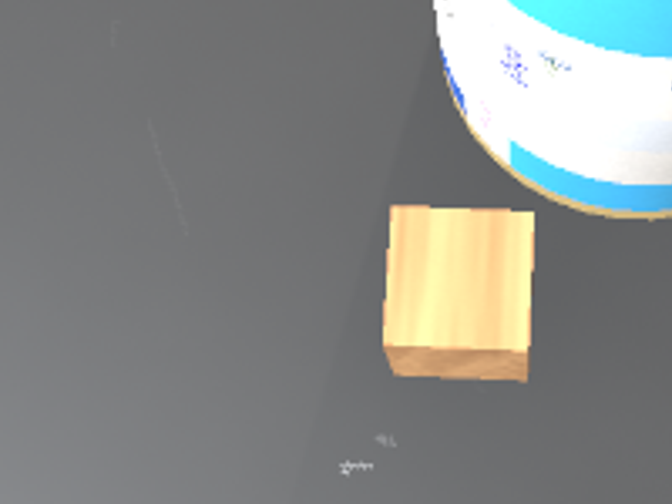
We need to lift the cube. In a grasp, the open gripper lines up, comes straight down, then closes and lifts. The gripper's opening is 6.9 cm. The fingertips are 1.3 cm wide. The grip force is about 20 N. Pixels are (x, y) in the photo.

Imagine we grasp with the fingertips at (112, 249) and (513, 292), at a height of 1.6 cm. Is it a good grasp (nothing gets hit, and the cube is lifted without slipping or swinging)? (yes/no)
no
